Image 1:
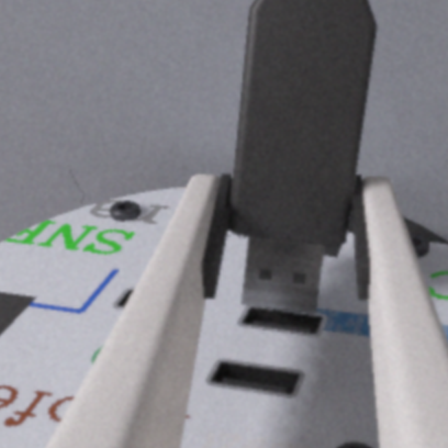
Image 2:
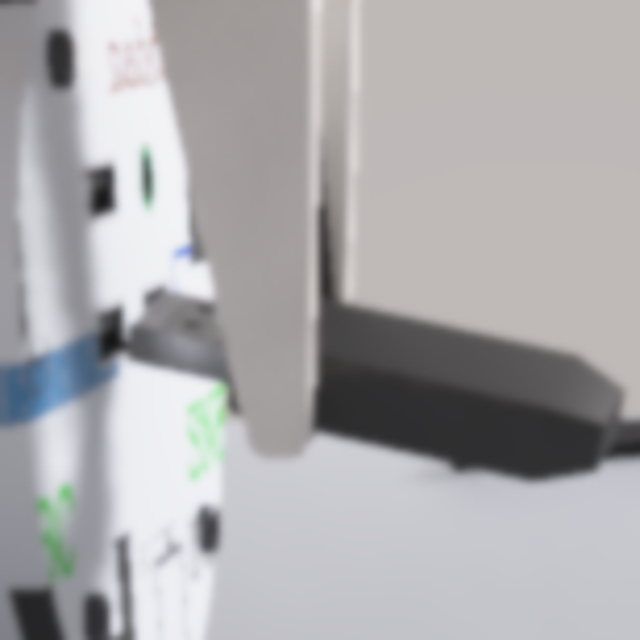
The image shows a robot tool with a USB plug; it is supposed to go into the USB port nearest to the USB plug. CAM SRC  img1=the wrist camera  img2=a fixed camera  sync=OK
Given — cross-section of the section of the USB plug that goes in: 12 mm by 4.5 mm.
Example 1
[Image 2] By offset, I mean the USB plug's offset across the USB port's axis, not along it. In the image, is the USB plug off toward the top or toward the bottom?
Top

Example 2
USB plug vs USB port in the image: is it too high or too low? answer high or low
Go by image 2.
high

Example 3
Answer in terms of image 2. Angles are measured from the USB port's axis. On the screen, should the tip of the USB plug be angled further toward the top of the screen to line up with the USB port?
No

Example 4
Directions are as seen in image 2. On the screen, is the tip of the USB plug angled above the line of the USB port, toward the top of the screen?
Yes

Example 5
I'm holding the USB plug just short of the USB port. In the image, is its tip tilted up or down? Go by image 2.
Up

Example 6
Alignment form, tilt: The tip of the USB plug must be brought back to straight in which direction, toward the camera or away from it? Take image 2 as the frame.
The tip must be brought back 3° toward the camera.
